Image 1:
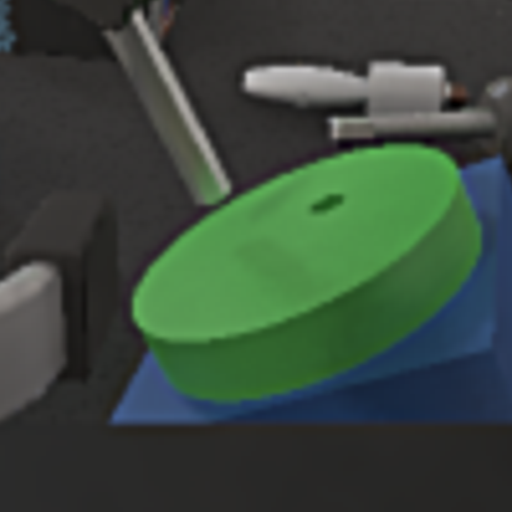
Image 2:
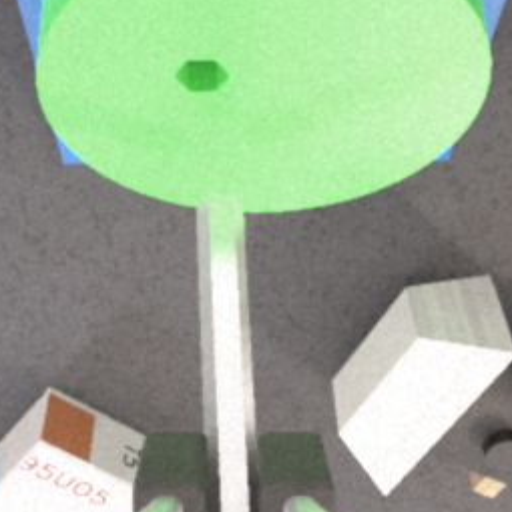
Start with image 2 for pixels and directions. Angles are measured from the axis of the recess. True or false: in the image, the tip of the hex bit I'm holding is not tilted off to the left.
False

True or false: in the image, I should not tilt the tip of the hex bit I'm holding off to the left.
True

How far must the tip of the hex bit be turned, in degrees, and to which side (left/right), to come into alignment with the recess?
2 degrees, right

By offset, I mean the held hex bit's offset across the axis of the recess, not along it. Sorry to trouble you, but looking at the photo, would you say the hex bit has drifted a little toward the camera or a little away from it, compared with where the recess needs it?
away

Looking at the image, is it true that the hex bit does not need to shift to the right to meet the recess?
Yes
